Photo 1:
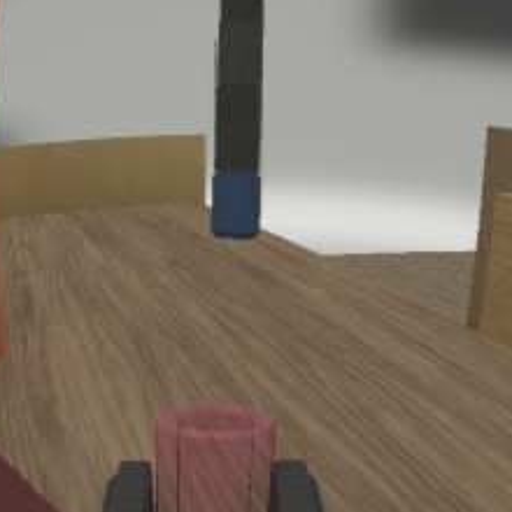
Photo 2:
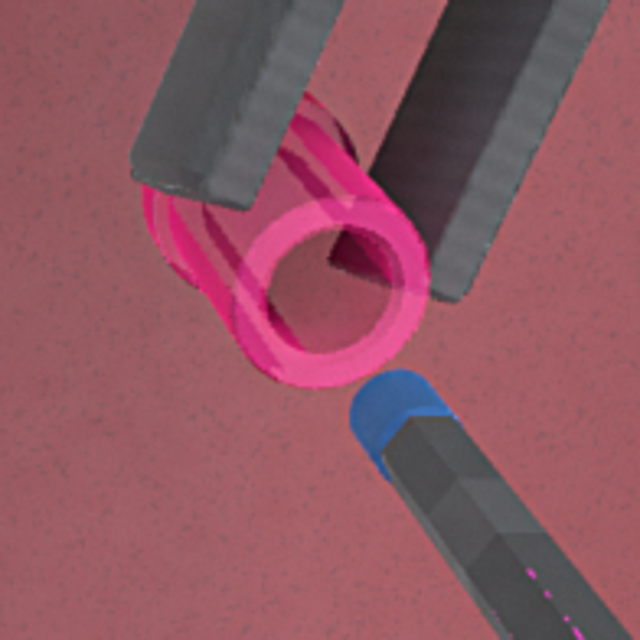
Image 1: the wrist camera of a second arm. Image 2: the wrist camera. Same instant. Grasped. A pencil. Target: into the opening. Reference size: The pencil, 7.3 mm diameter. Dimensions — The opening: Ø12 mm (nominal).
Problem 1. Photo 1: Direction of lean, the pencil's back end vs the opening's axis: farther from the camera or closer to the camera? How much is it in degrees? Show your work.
Leading end at (234, 238)
30 mm back along its center line: (241, 46)
If it were straight, that would be at (241, 46)
The difference has a component of 0.1 px closer to the camera
At about 1.83 px/mm, that's 0.1 / 1.83 = 0.1 mm
Its back end leans asin(0.1 / 30) = 0° that way
Final answer: 0°
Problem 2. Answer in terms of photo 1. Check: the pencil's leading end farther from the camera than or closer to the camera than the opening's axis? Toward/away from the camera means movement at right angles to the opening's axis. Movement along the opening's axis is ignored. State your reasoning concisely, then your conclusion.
Photo 1: leading end at (234, 238), opening at (216, 417)
Photo 2: leading end at (388, 406), opening at (331, 296)
Let g be the gap along the axis, d the offset away from photo 1's camera, and s the offset to the right in photo 1
s ≈ 1.9 mm
In photo 1 it looks 26.8 mm out along the axis: 0.96 g + 0.29 d = 26.8
In photo 2 it looks -1.7 mm across the axis (right is positive): -0.92 d - 0.39 s = -1.7
Solving: g = 27.6 mm, d = 1.0 mm
Final answer: farther
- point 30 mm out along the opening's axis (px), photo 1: (222, 223)
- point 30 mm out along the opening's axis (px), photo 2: (422, 413)
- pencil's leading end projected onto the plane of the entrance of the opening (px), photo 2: (308, 298)
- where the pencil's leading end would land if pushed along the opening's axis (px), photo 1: (228, 415)
